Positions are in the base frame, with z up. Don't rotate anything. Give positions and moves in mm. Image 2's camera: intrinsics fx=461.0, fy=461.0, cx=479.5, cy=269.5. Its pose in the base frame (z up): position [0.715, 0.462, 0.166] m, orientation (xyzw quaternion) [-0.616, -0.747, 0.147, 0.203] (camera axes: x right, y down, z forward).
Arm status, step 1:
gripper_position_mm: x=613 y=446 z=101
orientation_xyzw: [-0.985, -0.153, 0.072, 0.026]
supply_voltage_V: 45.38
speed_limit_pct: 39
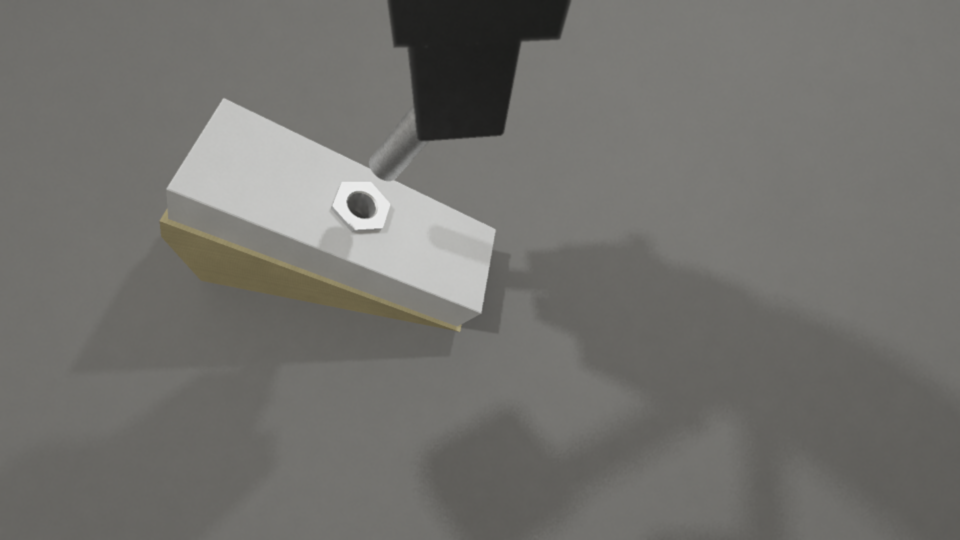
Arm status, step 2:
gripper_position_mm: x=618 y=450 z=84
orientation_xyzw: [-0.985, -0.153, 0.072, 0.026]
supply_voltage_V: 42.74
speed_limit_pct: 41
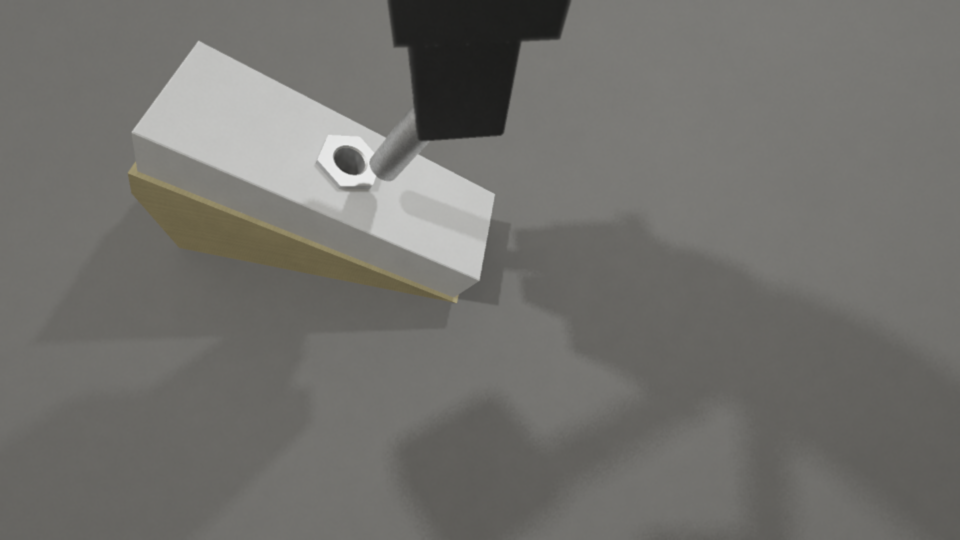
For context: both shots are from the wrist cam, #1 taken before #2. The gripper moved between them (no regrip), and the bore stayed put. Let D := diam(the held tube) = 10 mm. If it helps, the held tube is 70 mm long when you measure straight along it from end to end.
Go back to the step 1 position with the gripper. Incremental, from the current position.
x=-5 y=-4 z=17

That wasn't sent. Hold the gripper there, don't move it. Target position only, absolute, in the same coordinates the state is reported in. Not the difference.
x=618 y=450 z=84
